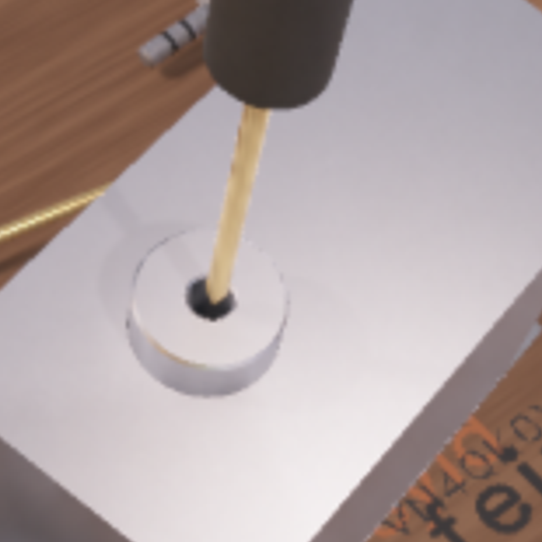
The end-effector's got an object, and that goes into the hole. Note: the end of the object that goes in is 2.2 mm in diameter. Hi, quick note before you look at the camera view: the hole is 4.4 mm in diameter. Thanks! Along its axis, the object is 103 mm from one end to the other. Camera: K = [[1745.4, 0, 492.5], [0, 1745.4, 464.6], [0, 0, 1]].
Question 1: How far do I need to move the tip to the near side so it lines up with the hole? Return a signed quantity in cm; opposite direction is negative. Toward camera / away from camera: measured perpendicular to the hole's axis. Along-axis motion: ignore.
-0.1

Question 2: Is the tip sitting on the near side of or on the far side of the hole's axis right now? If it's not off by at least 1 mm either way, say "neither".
neither
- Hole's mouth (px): (211,297)
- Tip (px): (214,303)
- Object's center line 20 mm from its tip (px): (237,196)
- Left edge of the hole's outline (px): (188,291)
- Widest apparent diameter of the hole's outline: 47 px
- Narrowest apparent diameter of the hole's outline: 41 px
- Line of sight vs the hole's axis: 28 deg
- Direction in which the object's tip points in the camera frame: [-0.24, 0.37, 0.90]

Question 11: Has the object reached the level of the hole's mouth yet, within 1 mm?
Yes
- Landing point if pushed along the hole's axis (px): (213,303)
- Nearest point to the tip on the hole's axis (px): (211,296)
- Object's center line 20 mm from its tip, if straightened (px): (237,196)
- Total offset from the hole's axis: 0.1 cm
